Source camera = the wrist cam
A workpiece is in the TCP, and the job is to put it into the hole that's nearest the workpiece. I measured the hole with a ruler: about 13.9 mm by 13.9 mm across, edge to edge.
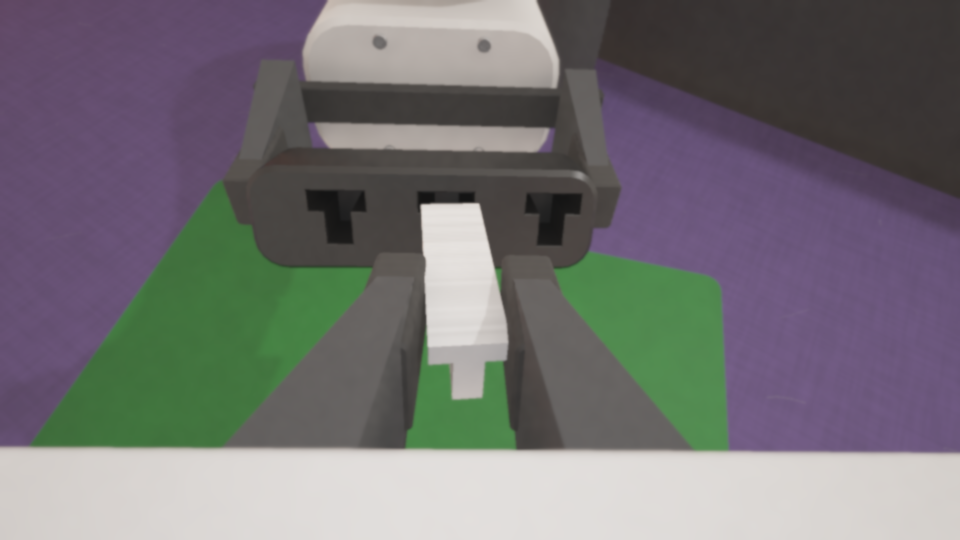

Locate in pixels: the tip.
(450, 228)
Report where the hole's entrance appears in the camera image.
(446, 219)
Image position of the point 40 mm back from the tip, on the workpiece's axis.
(467, 365)
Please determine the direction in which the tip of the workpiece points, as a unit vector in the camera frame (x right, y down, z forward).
[-0.12, -0.60, 0.79]
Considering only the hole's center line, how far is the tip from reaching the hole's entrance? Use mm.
13.0 mm
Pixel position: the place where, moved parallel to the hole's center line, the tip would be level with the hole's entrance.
(449, 209)
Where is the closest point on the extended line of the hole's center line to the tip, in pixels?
(446, 239)
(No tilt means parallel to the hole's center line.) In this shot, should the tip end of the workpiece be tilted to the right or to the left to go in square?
It should be tilted to the right.
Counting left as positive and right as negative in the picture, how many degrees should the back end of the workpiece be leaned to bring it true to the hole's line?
4.0°
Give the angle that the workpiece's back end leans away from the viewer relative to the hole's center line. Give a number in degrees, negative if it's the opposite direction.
+10.9
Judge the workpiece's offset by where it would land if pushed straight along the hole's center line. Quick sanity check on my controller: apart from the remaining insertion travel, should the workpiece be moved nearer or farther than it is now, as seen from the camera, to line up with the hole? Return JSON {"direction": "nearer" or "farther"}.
{"direction": "farther"}
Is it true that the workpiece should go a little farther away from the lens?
Yes
